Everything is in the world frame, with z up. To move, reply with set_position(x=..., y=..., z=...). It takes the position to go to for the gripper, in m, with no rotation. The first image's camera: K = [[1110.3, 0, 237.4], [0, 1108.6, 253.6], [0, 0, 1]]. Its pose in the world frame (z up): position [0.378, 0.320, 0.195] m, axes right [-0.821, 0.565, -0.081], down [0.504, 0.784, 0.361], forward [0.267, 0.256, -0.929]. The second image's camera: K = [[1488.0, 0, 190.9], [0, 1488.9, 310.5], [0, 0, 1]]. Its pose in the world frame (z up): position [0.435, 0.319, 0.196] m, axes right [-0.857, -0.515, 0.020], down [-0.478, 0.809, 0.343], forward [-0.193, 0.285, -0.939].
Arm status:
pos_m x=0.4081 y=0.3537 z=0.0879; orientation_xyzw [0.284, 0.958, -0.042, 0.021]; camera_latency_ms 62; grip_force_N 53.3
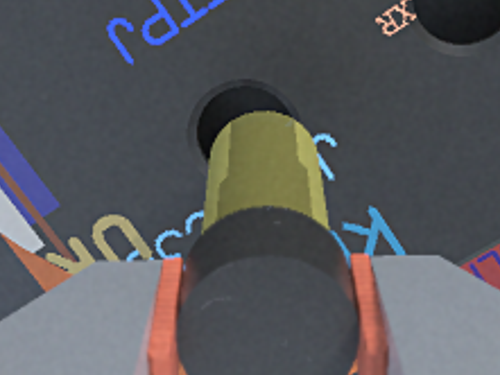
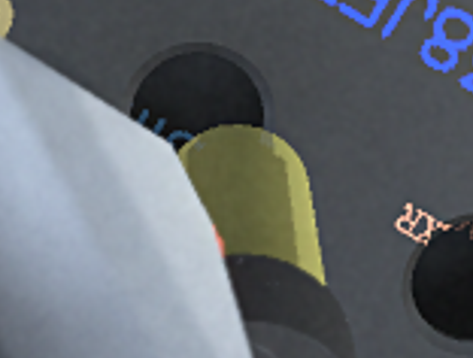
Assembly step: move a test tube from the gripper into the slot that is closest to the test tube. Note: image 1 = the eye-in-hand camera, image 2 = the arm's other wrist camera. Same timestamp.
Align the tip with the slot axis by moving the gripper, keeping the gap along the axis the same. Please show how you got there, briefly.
Now at x=0.4081 y=0.3537 z=0.0879
Move by x=0.0043 y=-0.0006 z=0.0000
x: 0.4081 + 0.0043 = 0.4124
y: 0.3537 - 0.0006 = 0.3531
z: 0.0879 + 0.0000 = 0.0879
=> set_position(x=0.4124, y=0.3531, z=0.0879)
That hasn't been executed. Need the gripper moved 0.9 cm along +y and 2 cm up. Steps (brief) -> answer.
Now at x=0.4081 y=0.3537 z=0.0879
Move by x=0.0000 y=0.0090 z=0.0200
x: 0.4081 + 0.0000 = 0.4081
y: 0.3537 + 0.0090 = 0.3627
z: 0.0879 + 0.0200 = 0.1079
=> set_position(x=0.4081, y=0.3627, z=0.1079)
